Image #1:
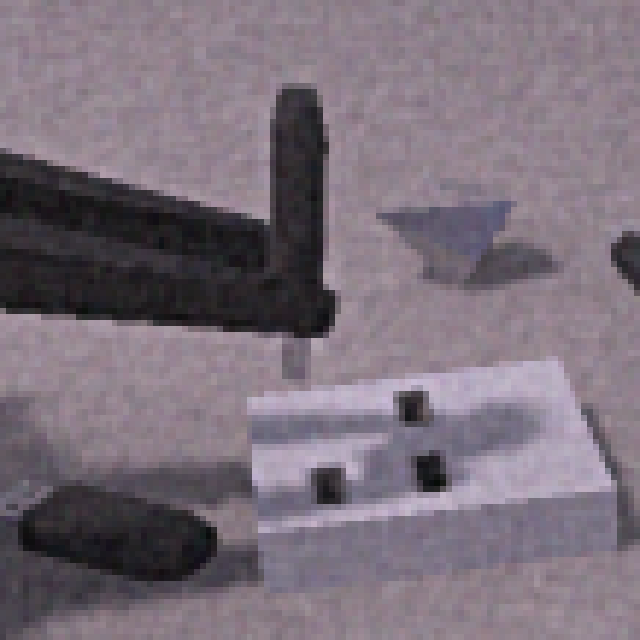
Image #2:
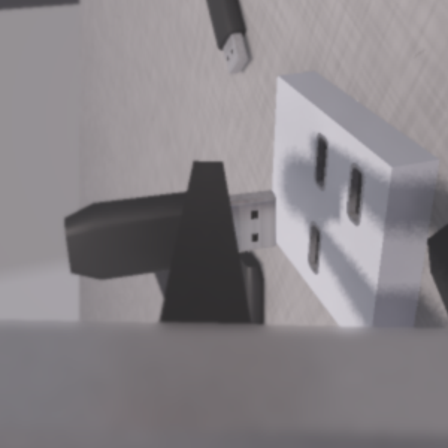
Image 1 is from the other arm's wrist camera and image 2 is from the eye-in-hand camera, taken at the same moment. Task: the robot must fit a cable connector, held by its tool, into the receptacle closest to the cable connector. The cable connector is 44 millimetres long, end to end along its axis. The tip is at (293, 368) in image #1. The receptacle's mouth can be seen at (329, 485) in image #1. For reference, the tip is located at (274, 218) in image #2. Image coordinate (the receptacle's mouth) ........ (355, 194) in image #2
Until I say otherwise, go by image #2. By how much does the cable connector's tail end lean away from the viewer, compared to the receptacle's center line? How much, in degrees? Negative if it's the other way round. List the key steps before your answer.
Tip at (274, 218)
30 mm back along its center line: (134, 236)
If it were straight, that would be at (137, 243)
The difference has a component of 3.4 px away from the viewer
At about 0.83 px/mm, that's 3.4 / 0.83 = 4.1 mm
Its tail end leans asin(4.1 / 30) = 8° that way, so its tip points toward the viewer
So: 8
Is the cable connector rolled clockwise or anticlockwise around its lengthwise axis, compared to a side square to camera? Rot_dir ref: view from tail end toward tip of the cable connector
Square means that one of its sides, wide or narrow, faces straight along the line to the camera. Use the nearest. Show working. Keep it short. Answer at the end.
Across its tip, its midline runs from (274, 192) to (274, 243)
Square to the camera, that would run from (269, 188) to (278, 248)
So it's rolled about 32° clockwise
So: clockwise
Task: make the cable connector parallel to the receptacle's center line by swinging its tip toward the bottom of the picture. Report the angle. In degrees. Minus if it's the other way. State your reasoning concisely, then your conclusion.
Tip at (274, 218)
30 mm back along its center line: (134, 236)
If it were straight, that would be at (137, 243)
The difference has a component of 6.8 px toward the top of the picture
At about 4.93 px/mm, that's 6.8 / 4.93 = 1.4 mm
Its tail end leans asin(1.4 / 30) = 3° that way, so its tip points toward the bottom of the picture
So: -3
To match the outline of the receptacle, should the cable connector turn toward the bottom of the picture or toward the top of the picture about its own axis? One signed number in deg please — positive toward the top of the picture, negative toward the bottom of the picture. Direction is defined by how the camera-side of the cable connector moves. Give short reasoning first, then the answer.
Across its tip, its midline runs from (274, 192) to (274, 243)
Matched to the receptacle, that would run from (274, 192) to (273, 243)
So it's rolled about 2° toward the top of the picture
So: -2
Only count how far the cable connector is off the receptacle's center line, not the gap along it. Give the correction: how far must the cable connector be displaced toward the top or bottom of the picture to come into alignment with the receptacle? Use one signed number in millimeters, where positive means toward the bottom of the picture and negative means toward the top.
-1.9 mm
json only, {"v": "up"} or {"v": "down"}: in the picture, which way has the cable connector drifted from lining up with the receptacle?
{"v": "down"}
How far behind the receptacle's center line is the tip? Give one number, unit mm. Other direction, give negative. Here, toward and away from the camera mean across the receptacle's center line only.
-3.0
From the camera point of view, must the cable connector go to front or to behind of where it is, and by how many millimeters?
To behind, 3.0 mm
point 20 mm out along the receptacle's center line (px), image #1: (316, 376)
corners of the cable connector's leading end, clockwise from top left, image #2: (271, 187), (276, 196), (276, 248), (271, 238)
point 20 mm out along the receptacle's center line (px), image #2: (275, 208)
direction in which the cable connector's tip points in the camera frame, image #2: [0.98, -0.10, 0.16]
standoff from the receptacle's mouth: 21.8 mm
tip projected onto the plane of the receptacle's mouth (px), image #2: (363, 202)
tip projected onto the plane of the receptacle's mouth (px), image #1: (308, 488)
